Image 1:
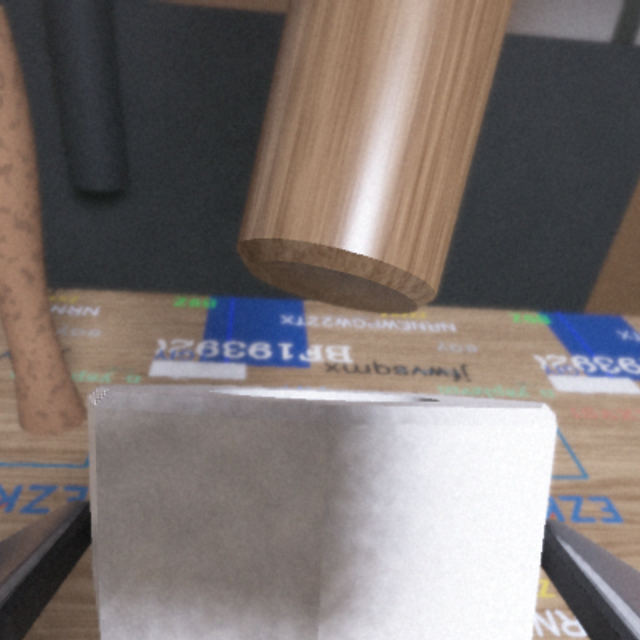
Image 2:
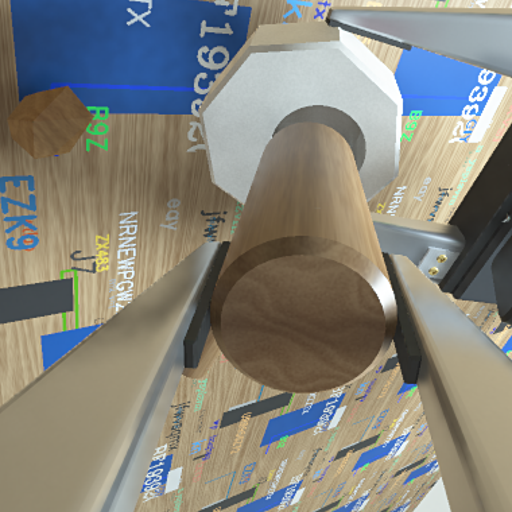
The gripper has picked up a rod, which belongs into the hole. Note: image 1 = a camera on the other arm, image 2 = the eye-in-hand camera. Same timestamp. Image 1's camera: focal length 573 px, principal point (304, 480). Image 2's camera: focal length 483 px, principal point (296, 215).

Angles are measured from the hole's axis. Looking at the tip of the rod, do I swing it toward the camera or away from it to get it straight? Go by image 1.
Away
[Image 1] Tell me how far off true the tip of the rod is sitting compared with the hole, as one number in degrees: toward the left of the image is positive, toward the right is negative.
11.1°
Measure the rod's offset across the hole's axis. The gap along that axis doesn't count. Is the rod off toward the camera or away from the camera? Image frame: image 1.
away from the camera
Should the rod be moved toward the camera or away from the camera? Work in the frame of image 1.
toward the camera
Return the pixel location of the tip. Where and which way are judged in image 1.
(332, 289)
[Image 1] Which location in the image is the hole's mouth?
(323, 394)
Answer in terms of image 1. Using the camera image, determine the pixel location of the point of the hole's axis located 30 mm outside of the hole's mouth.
(334, 162)
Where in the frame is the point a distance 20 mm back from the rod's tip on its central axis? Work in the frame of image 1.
(367, 142)
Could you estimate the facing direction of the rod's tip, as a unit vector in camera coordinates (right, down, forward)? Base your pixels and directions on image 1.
[-0.23, 0.96, 0.13]
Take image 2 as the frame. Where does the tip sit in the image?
(307, 167)
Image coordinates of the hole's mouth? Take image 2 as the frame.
(317, 150)
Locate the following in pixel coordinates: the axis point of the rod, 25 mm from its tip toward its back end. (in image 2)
(306, 195)
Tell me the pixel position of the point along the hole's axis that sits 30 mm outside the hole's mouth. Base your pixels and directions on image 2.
(316, 198)
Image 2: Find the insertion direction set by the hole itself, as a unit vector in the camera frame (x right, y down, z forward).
[0.05, -0.56, 0.83]
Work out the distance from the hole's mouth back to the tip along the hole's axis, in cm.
1.46
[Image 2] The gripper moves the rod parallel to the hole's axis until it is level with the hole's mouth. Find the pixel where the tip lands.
(308, 146)
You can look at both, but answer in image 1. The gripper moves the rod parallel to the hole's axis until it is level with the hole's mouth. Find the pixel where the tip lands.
(327, 394)
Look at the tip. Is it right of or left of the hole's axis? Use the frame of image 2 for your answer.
left
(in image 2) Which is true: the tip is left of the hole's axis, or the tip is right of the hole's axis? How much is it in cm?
0.30 cm left
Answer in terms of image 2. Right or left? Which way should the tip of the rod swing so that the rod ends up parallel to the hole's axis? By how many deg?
0.8° right
